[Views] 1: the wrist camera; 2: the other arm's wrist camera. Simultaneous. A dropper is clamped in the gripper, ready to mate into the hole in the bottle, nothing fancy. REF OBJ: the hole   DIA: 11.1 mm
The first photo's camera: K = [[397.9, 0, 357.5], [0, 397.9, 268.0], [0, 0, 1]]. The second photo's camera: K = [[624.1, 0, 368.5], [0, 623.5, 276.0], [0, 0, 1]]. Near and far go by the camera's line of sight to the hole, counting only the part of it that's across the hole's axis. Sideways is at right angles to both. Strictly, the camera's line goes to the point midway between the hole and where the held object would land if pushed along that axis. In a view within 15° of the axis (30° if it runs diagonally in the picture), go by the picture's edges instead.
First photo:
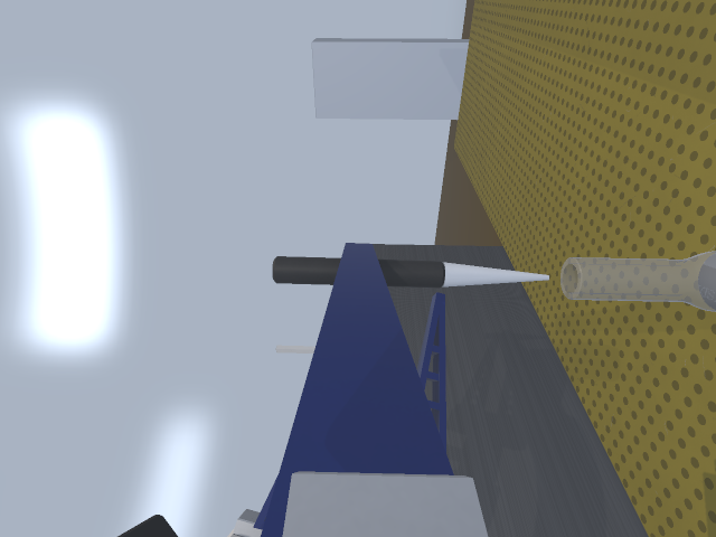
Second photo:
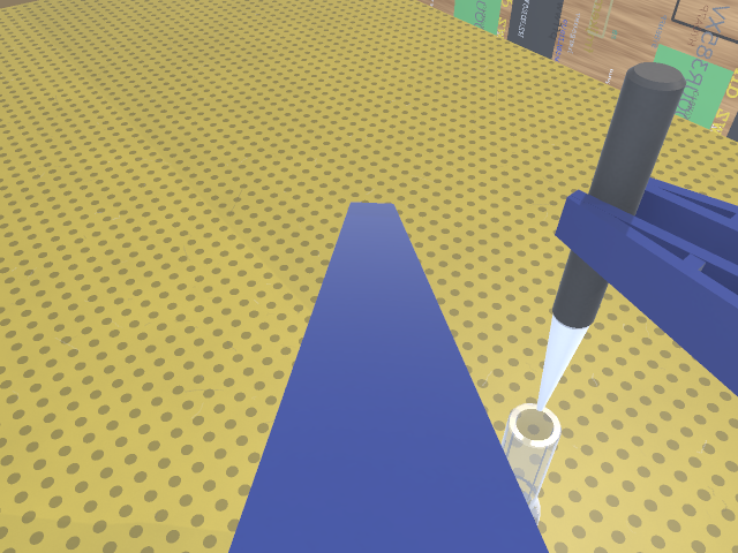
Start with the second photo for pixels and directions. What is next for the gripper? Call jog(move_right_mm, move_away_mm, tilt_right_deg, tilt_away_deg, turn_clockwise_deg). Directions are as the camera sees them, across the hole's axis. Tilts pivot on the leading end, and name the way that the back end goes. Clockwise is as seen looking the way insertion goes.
jog(0.0, -0.1, -1, -1, 0)
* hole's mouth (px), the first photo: (569, 278)
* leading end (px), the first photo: (548, 277)
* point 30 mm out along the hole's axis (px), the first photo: (488, 276)
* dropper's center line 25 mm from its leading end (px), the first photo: (480, 275)
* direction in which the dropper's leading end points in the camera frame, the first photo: [1.00, 0.03, -0.01]
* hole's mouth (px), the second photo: (534, 424)
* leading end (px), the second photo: (539, 408)
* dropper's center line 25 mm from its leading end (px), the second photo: (559, 352)
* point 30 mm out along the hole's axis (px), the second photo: (555, 360)
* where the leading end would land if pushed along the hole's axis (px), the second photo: (534, 424)
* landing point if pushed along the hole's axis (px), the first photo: (569, 278)
